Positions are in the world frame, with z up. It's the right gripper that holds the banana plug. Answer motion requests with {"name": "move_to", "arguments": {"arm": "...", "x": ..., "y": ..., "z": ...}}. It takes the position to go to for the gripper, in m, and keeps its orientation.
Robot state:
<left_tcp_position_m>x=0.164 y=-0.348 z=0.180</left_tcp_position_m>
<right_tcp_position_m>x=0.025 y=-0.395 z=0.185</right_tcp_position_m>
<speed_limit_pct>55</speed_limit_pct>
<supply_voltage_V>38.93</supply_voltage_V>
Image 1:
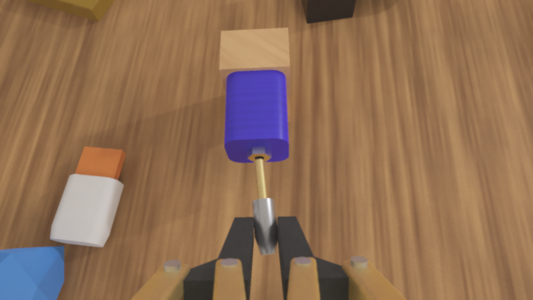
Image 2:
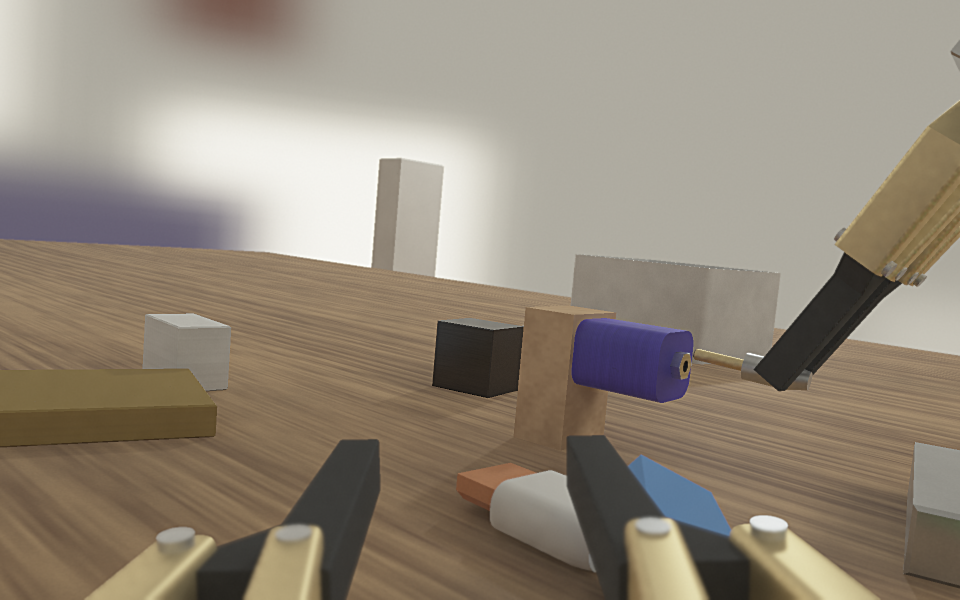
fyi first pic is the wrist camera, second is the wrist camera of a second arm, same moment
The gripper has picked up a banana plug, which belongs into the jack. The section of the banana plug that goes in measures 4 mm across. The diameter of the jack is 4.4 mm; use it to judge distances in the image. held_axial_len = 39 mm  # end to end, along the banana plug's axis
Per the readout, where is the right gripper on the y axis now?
-0.395
